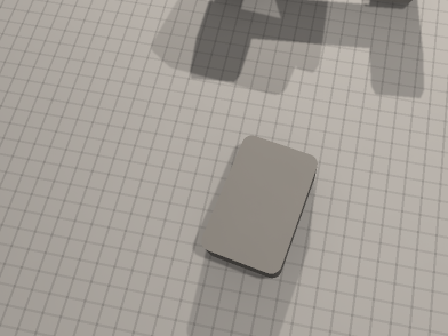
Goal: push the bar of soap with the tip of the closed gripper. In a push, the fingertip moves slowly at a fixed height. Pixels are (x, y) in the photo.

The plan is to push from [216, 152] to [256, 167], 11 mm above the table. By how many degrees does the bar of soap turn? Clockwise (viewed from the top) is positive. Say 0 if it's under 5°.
18

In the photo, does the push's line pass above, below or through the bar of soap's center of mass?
Above it

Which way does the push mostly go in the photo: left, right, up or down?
right
